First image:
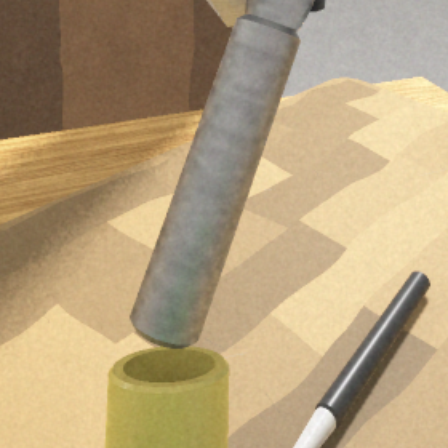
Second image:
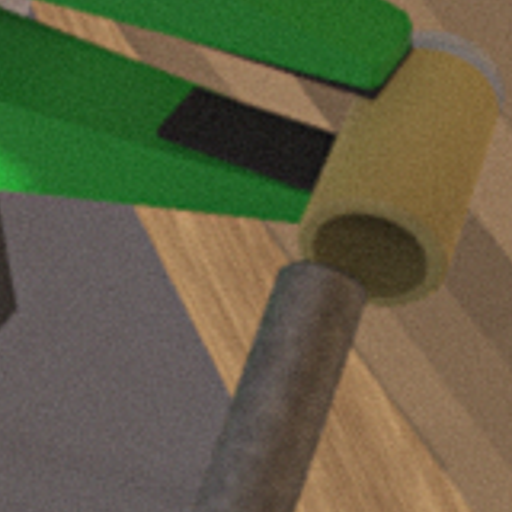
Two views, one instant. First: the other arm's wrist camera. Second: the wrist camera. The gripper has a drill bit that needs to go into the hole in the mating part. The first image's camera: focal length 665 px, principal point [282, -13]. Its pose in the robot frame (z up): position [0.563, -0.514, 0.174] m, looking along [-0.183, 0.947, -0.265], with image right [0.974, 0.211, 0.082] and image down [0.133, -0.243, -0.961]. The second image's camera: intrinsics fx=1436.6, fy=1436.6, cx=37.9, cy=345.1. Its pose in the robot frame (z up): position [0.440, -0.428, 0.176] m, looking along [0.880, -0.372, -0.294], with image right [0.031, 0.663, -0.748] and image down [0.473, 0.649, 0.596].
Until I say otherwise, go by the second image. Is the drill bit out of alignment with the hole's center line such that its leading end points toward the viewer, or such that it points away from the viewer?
toward
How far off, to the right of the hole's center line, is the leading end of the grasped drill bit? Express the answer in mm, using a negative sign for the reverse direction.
-3
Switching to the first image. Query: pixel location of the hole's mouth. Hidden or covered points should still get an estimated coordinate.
[169, 364]
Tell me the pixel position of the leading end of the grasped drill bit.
[162, 333]
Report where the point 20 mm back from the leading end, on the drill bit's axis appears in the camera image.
[227, 147]
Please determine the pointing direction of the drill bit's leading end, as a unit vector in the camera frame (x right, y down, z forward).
[-0.33, 0.93, -0.15]
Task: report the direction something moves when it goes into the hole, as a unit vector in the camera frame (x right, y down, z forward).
[0.00, 0.98, -0.19]
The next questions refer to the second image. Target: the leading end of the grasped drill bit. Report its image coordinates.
[325, 277]
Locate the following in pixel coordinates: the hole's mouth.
[369, 256]
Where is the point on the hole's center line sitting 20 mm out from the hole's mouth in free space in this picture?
[298, 438]
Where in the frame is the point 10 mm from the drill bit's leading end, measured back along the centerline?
[286, 386]
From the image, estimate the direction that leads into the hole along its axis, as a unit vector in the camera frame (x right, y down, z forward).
[0.40, -0.72, 0.56]
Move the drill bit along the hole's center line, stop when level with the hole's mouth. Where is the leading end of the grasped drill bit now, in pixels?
[338, 246]
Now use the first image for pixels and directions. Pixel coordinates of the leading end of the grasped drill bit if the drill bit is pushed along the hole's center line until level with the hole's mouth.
[160, 374]
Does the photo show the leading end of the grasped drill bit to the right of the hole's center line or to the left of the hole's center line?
left
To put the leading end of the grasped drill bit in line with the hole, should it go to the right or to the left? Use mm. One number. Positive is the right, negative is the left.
1
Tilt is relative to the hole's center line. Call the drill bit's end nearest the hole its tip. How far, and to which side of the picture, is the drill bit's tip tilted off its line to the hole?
19° to the left
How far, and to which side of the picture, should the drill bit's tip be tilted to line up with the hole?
19° to the right
